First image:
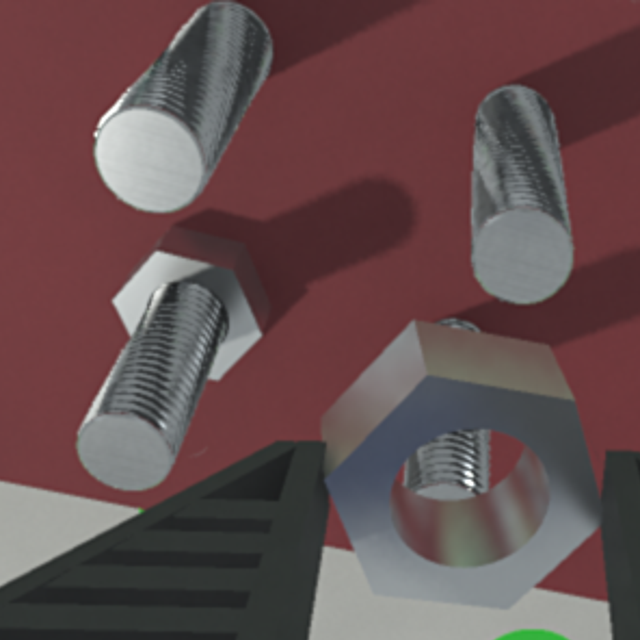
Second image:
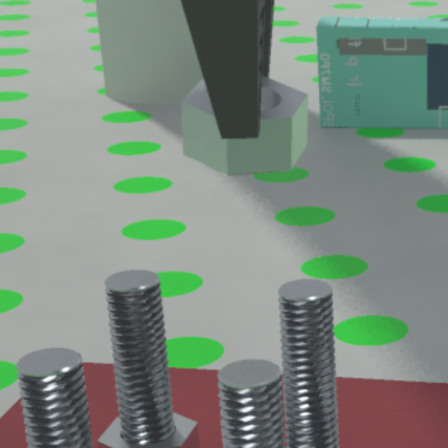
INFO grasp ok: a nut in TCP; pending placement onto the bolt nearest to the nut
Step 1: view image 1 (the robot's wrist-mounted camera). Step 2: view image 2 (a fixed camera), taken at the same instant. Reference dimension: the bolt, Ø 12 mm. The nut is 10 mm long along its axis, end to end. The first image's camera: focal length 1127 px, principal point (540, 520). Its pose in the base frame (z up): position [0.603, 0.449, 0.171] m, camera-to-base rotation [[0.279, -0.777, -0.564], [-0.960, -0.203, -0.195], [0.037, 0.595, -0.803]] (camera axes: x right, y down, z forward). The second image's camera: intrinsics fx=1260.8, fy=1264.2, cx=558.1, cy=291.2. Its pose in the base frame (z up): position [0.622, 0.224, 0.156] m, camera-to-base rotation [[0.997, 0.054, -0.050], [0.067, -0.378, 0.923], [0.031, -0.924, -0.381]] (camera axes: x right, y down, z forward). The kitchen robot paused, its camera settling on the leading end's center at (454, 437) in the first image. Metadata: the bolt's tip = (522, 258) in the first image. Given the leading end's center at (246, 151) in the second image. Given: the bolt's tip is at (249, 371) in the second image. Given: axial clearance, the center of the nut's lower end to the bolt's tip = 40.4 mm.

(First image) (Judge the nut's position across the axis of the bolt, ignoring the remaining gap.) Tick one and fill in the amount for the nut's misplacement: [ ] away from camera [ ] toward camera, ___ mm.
Toward camera, 1.8 mm
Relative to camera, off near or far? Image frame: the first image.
Near
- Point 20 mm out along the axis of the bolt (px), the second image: (242, 271)
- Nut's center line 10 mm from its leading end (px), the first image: (470, 499)
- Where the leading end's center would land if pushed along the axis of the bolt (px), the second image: (259, 355)
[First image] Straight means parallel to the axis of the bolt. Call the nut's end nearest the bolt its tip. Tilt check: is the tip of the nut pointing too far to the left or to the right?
left
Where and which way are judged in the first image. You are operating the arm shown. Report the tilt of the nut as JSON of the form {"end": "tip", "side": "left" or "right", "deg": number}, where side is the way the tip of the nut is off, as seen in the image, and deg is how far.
{"end": "tip", "side": "left", "deg": 9}
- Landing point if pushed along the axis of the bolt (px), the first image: (462, 243)
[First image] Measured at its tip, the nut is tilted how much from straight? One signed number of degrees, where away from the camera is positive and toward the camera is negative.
+4°
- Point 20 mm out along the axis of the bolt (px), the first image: (527, 341)
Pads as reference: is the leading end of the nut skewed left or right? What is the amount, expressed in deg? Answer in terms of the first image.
Left, 8°
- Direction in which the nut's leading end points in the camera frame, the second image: [-0.12, 0.86, 0.50]
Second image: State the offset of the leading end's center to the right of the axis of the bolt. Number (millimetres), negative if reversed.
2.1
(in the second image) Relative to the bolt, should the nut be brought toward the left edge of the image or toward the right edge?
It should be brought toward the left edge.
